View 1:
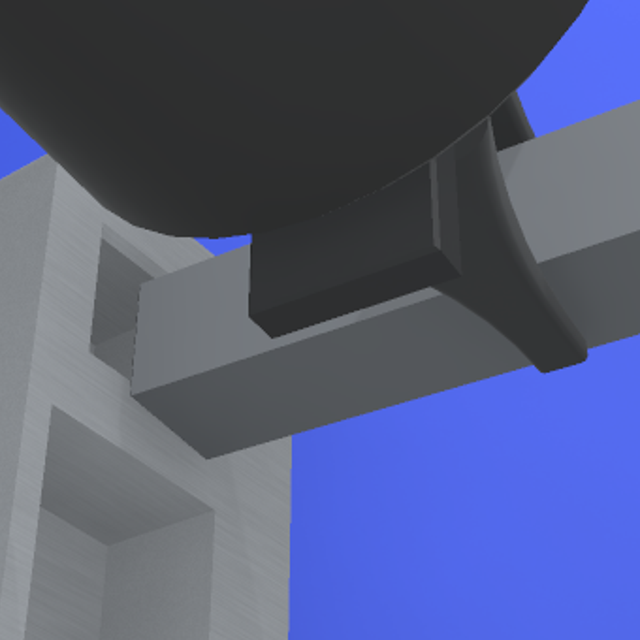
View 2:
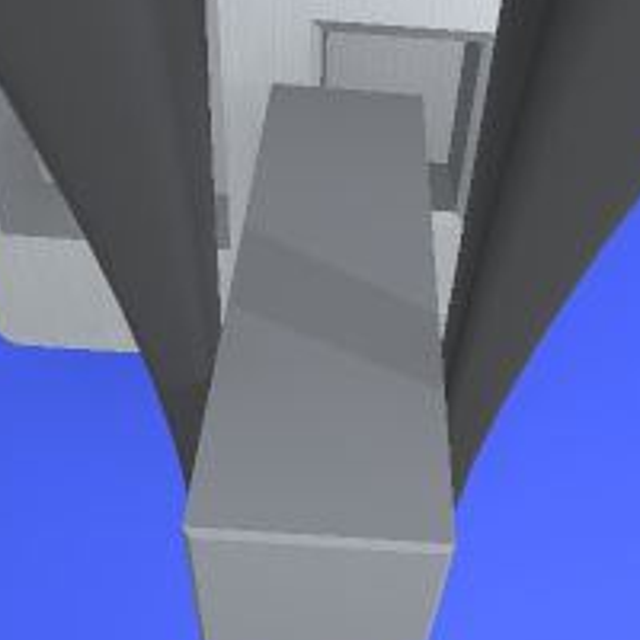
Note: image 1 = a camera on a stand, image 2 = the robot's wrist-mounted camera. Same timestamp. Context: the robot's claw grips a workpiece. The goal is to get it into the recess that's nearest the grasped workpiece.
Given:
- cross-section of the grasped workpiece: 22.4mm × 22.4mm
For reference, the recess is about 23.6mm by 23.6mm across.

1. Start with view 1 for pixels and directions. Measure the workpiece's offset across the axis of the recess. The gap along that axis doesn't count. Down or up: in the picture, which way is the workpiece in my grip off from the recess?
down
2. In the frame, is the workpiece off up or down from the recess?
down
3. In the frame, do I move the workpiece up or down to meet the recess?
up
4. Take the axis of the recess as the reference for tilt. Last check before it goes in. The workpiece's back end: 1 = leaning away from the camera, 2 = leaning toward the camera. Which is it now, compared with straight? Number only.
1
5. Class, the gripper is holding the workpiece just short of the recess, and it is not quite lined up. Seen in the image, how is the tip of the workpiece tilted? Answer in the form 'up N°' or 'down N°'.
up 4°
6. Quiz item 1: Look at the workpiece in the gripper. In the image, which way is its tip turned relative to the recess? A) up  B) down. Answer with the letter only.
A
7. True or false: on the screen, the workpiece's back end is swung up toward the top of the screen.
False
